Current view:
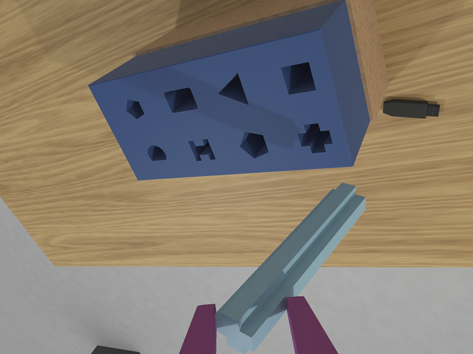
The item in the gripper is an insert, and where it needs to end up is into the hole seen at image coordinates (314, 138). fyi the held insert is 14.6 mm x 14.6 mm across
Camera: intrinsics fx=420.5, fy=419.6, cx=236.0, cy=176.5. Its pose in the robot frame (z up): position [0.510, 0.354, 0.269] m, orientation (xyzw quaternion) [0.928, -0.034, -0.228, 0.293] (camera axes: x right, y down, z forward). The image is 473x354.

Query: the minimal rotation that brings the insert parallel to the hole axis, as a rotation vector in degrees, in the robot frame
[4, 13, 0]
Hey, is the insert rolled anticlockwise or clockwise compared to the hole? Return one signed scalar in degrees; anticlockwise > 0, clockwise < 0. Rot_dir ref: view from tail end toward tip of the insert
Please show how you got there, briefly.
Across its tip, its midline runs from [332, 194] to [365, 203]
Matched to the hole, that would run from [333, 197] to [365, 200]
So it's rolled about 11° clockwise
So: -11
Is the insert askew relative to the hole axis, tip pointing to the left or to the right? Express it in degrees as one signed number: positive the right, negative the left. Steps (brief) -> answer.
Tip at [348, 199]
50 mm back along its center line: [286, 271]
If it were straight, that would be at [317, 288]
The difference has a component of 35.0 px to the left
At about 3.04 px/mm, that's 35.0 / 3.04 = 11.5 mm
Its tail end leans asin(11.5 / 50) = 13° that way, so its tip points to the right
So: 13
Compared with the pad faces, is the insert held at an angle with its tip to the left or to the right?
right
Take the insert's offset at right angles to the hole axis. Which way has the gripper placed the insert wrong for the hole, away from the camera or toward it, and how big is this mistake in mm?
Away from the camera, 4.5 mm.
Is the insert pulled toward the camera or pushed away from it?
pushed
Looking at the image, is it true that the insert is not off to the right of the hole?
No
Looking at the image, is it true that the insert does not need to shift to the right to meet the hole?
Yes
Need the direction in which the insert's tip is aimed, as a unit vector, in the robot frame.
[0.22, -0.07, -0.97]
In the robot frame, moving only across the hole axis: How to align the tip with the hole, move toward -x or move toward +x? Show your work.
Move to the right ≈ -24.1 mm, along [0.91, -0.40, 0.00]
Move away from the viewer ≈ -4.5 mm, along [-0.40, -0.91, 0.00]
x: -24.1 × 0.91 + -4.5 × -0.4 = -20.1 mm
So: -x
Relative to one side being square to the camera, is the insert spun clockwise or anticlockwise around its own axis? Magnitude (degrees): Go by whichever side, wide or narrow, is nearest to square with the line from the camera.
anticlockwise, 31°
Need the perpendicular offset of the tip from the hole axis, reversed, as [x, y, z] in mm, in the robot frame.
[-20.2, 13.8, 0.0]
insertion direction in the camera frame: [0.40, -0.56, 0.72]
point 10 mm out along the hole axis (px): [308, 149]
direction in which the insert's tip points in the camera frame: [0.60, -0.47, 0.65]
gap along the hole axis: 25.8 mm
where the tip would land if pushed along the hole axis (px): [360, 165]
